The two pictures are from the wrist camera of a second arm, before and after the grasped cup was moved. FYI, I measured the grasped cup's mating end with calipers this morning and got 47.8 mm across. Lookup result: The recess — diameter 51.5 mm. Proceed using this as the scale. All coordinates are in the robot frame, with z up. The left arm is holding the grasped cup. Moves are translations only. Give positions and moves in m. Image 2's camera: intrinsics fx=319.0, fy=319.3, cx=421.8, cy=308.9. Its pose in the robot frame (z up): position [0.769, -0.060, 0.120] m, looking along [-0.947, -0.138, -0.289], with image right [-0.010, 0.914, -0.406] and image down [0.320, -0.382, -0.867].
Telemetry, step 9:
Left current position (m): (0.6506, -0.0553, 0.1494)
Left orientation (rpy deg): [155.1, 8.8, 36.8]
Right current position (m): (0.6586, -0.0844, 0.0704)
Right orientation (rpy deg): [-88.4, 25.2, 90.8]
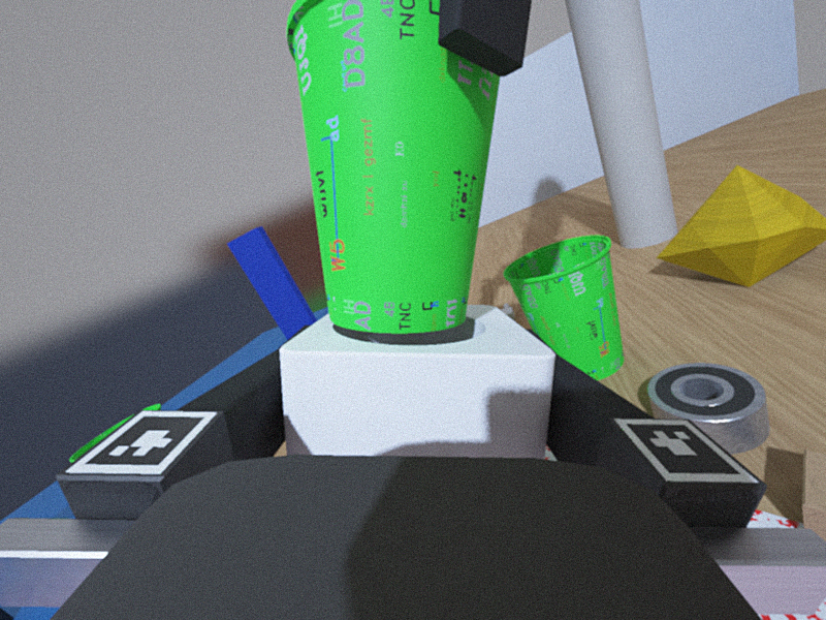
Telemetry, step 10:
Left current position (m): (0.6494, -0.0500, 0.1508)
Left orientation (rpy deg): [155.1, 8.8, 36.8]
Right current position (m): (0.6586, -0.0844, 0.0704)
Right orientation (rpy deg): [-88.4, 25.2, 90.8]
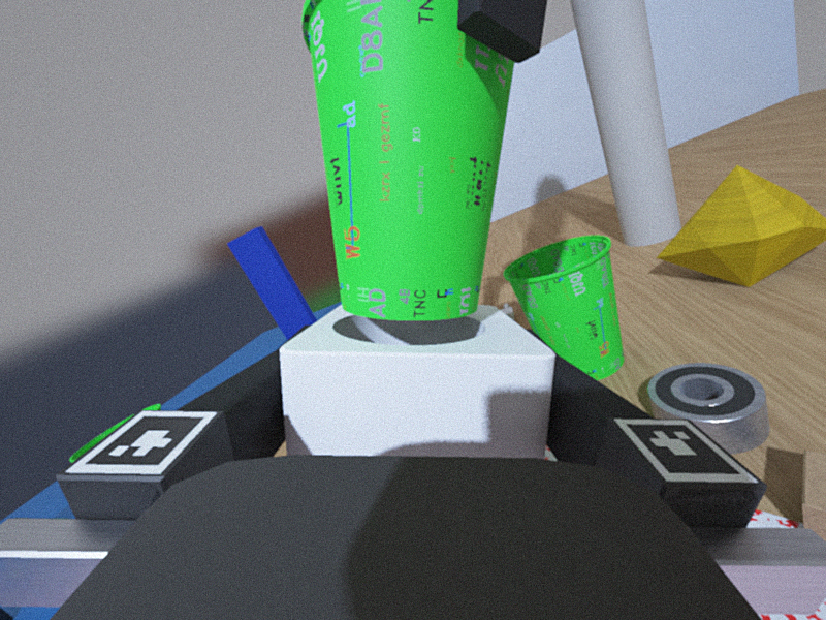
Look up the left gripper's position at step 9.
(0.6506, -0.0553, 0.1494)
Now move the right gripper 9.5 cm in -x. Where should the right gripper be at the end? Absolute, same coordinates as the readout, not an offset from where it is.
(0.5636, -0.0844, 0.0704)
